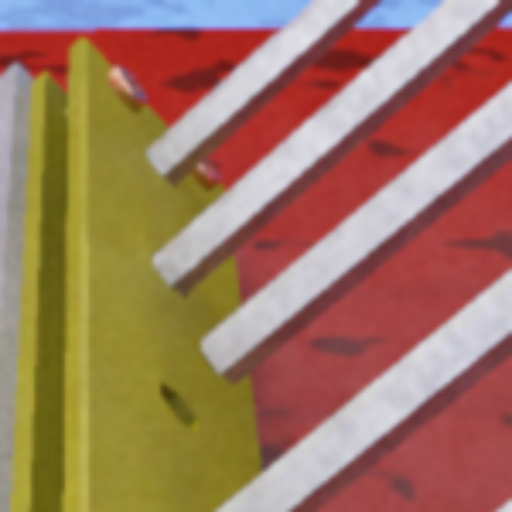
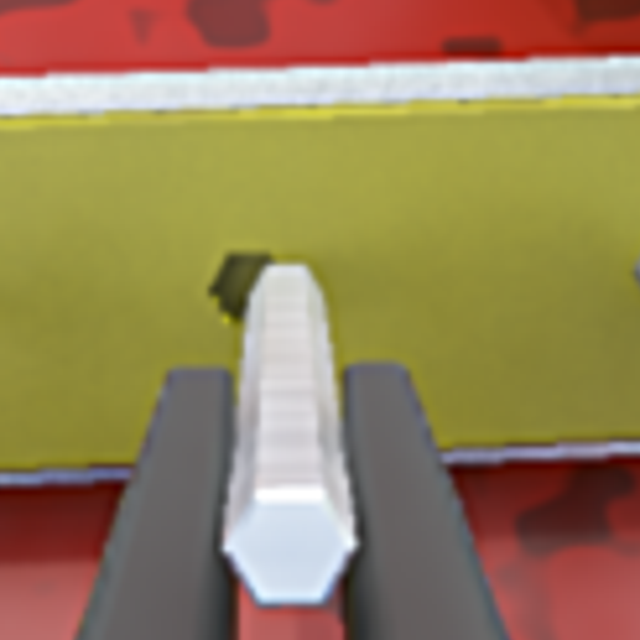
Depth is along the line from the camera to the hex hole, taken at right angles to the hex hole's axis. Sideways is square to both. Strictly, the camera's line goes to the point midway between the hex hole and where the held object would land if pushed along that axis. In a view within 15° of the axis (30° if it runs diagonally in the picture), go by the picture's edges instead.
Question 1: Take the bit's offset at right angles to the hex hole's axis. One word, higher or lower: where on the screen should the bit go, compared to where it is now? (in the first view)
lower

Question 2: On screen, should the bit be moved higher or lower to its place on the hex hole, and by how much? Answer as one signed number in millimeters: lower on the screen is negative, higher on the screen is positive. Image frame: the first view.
-1 mm

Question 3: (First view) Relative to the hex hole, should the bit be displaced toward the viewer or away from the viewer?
Toward the viewer

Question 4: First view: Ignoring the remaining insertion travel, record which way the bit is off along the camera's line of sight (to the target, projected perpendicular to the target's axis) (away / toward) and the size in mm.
Away, 2 mm

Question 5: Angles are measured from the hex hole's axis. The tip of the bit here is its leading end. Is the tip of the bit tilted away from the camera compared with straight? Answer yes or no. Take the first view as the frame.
yes

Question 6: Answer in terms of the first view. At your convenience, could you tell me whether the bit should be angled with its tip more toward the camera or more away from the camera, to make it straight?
Toward
